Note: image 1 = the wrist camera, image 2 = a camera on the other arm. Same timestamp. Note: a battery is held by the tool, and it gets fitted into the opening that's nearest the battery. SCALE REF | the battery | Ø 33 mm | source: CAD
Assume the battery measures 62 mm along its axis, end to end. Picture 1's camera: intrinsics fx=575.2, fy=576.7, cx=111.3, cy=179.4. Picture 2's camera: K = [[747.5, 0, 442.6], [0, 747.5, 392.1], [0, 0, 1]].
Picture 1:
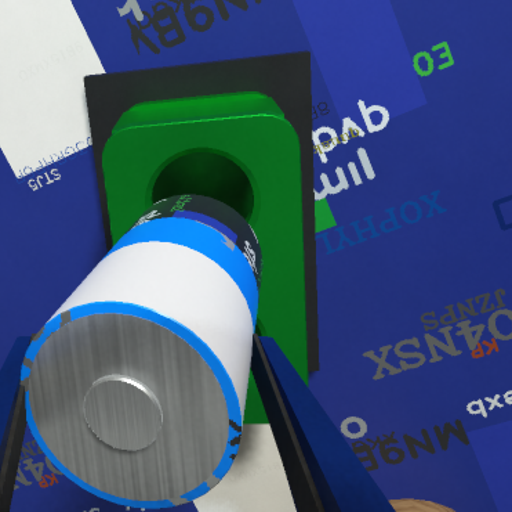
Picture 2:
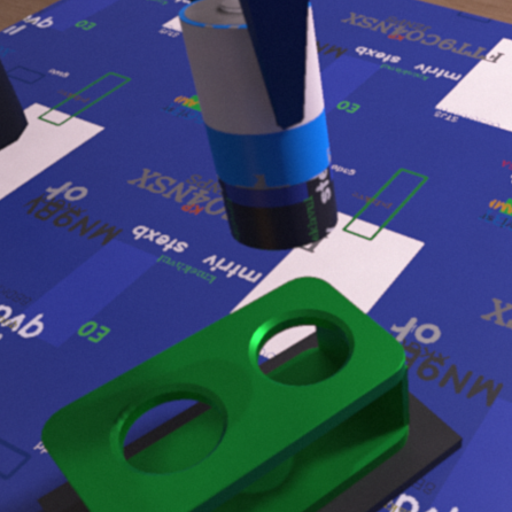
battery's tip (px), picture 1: (192,260)
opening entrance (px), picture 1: (202,203)
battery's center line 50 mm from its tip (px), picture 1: (142,369)
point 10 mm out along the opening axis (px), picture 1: (202,214)
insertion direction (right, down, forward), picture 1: [0.14, -0.29, 0.95]
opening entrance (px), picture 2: (302,346)
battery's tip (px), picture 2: (284,223)
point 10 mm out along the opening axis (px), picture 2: (298,326)
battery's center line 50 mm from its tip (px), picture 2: (253,52)
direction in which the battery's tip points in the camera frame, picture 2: [0.02, 0.74, 0.67]
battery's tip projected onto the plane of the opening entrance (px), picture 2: (306,337)
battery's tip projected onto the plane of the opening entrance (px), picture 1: (193,193)
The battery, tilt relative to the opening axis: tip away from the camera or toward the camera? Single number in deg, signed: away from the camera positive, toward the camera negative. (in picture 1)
4
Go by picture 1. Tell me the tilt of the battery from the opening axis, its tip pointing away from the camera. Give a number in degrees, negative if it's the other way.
4
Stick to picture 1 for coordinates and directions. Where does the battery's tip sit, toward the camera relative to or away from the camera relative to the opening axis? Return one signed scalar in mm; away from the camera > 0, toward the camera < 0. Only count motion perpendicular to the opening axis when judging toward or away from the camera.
-3.5
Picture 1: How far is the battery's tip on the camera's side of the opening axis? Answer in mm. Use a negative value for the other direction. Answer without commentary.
3.5
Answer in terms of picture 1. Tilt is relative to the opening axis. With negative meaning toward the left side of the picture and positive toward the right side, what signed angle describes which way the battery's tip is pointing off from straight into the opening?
+9°
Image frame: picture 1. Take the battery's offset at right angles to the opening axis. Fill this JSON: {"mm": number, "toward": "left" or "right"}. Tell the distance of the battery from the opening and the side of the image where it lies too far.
{"mm": 2.7, "toward": "left"}
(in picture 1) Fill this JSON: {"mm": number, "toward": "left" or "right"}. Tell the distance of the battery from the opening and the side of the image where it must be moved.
{"mm": 2.7, "toward": "right"}
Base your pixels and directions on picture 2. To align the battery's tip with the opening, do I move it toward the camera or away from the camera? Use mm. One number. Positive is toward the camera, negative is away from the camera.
3.9
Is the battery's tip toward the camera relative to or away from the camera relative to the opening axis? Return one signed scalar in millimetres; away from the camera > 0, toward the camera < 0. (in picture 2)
3.9
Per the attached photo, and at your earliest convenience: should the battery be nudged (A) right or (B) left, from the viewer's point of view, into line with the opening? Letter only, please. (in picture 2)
B
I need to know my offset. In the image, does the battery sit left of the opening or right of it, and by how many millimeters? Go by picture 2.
Right of it, 2.1 mm
